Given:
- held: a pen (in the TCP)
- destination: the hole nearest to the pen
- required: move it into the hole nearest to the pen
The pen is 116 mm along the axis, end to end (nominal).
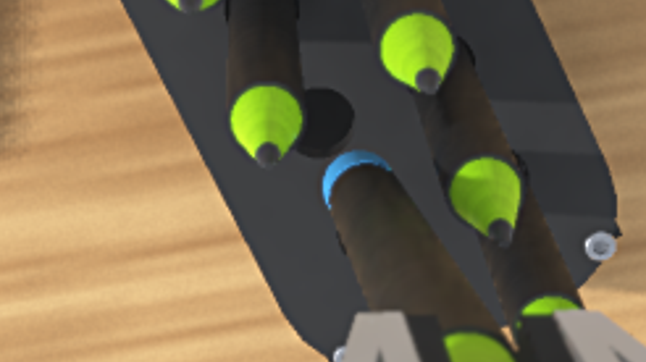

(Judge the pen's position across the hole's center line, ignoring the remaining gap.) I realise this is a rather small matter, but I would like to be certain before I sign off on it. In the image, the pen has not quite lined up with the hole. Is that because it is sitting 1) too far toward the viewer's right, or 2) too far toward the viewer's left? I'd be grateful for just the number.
1

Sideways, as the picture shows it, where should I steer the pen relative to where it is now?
Further left

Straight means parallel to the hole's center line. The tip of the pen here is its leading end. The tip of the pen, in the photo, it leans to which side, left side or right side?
left

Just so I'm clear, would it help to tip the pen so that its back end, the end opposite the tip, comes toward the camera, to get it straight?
No
